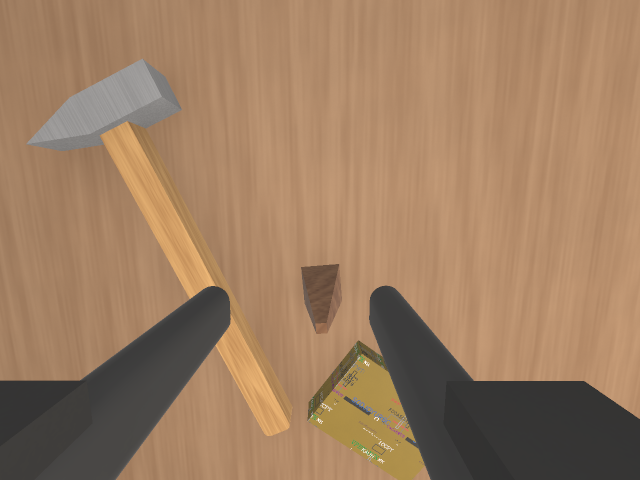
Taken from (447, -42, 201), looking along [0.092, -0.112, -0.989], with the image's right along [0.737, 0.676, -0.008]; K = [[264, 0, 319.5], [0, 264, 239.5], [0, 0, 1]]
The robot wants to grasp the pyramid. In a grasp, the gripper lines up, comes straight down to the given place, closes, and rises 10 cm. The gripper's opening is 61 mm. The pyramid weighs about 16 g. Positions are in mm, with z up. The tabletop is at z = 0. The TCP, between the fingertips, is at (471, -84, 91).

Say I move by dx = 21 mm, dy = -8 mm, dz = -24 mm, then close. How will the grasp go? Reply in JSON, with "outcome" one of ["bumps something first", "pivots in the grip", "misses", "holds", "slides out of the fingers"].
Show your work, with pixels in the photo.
Open fingertips: (267, 327) and (380, 327)
Their height above the table: 67 mm
Way in: clear.
The fingers overlap it by 7 mm from their tips.
Width at the pads: 7 mm
Once gripped, the pads press on it about 10° from head-on.
Weight: about 16 g
Center of mass: (321, 293), 0 mm horizontally from the middle of where it's gripped
The pads can hold that.
Answer: {"outcome": "holds"}

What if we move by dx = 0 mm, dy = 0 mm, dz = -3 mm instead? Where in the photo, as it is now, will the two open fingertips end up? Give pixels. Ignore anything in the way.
(231, 307) and (367, 307)

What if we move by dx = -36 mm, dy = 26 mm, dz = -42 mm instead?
(236, 208) and (342, 207)

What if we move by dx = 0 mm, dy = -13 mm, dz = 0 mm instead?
(211, 330) and (348, 330)

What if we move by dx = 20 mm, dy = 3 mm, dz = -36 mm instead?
(281, 303) and (386, 302)
